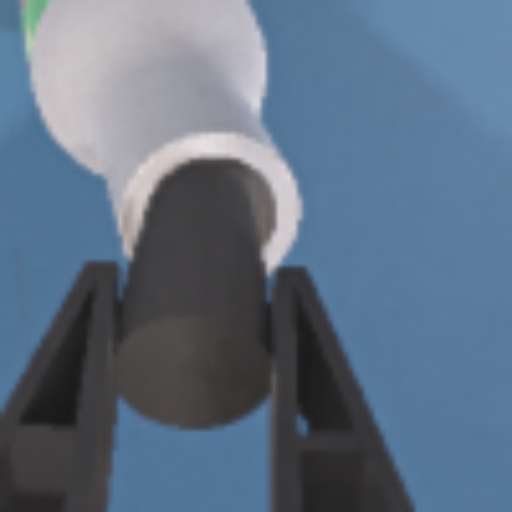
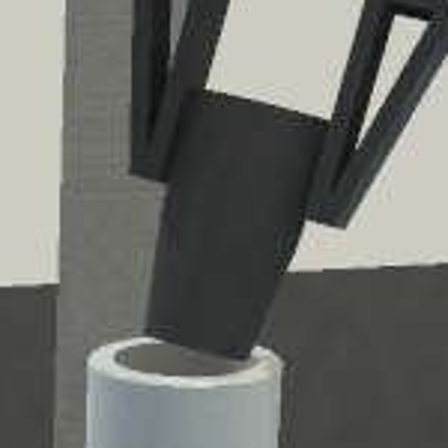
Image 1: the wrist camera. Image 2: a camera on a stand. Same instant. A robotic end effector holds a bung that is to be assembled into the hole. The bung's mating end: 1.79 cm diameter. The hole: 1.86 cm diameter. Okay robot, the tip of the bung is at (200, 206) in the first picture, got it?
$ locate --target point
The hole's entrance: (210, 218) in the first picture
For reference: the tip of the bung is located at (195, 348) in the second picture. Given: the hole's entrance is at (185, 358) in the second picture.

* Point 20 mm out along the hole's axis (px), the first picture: (239, 287)
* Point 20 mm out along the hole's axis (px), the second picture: (191, 205)
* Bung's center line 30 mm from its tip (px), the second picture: (261, 116)
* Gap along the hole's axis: 2 mm
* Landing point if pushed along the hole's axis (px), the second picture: (194, 365)
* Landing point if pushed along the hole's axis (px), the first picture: (197, 199)
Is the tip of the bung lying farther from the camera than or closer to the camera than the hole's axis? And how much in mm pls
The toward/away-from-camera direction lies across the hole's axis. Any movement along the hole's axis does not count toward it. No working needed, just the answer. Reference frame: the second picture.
Closer, 3 mm
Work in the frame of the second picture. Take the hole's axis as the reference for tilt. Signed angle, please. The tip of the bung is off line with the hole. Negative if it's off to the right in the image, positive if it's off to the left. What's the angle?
13°
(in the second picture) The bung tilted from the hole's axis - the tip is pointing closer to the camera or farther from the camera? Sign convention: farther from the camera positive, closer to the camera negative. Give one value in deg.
-12
